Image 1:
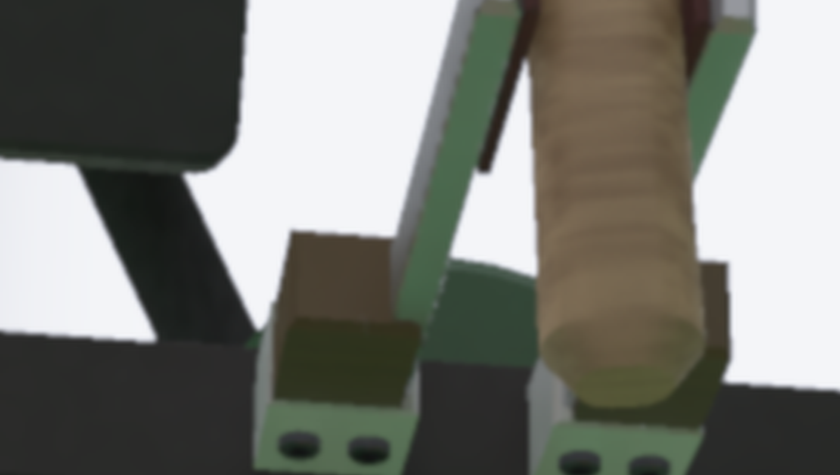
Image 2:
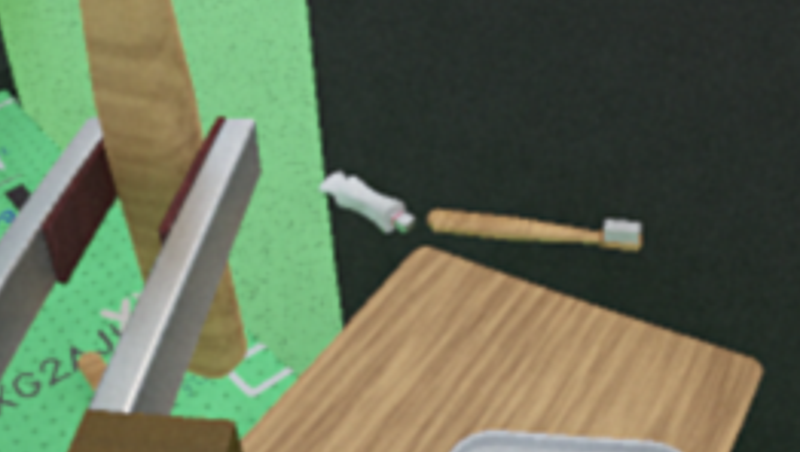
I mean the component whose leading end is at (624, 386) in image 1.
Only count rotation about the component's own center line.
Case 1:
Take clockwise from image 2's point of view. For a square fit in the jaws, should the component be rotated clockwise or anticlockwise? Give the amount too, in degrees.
Anticlockwise, 13°
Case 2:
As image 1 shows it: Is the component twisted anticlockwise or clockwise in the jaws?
Anticlockwise
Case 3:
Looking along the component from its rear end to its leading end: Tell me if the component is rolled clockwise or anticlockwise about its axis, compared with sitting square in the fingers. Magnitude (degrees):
Clockwise, 13°
